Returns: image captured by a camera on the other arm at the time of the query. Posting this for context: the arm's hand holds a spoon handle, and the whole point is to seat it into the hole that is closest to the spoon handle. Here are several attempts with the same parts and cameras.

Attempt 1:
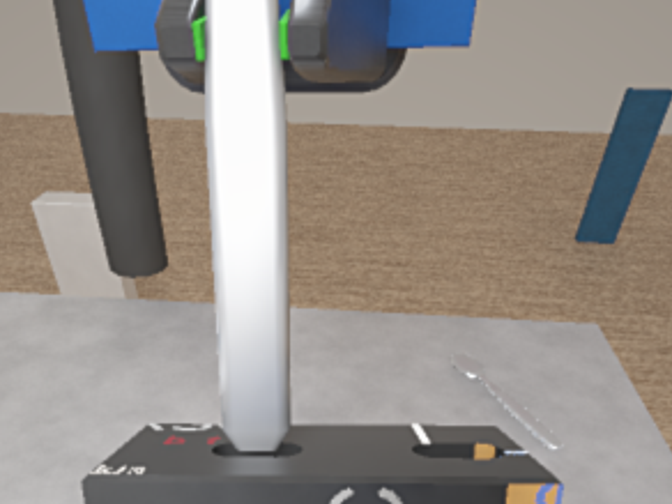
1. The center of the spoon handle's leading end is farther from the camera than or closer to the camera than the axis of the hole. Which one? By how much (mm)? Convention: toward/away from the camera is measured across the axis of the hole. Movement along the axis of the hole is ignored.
0 mm
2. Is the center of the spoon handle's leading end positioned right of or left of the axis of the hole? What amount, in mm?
0 mm
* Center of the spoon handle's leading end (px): (257, 448)
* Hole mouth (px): (257, 449)
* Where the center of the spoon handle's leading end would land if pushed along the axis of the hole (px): (257, 449)
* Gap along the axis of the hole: 0 mm

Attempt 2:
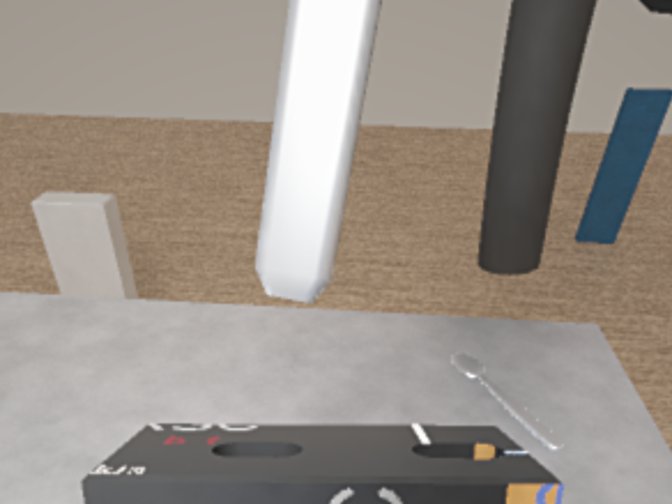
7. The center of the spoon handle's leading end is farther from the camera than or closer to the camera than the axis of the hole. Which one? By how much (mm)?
Closer, 5 mm
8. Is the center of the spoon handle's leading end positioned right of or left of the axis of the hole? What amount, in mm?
Right, 6 mm
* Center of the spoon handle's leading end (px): (289, 298)
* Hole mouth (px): (257, 449)
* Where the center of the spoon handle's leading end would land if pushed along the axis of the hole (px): (291, 457)
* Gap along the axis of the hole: 28 mm

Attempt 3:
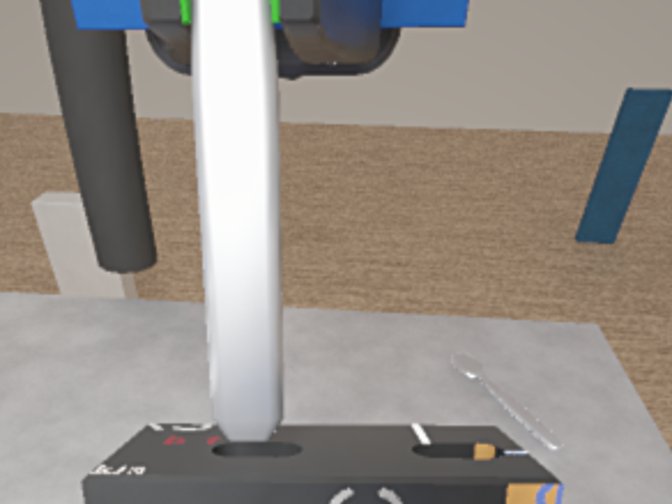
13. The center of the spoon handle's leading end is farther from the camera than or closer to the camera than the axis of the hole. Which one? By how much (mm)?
Closer, 4 mm
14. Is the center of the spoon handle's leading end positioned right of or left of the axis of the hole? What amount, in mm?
Left, 1 mm
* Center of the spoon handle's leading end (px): (249, 438)
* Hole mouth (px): (257, 449)
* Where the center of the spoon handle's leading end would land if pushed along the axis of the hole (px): (250, 455)
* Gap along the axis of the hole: 3 mm
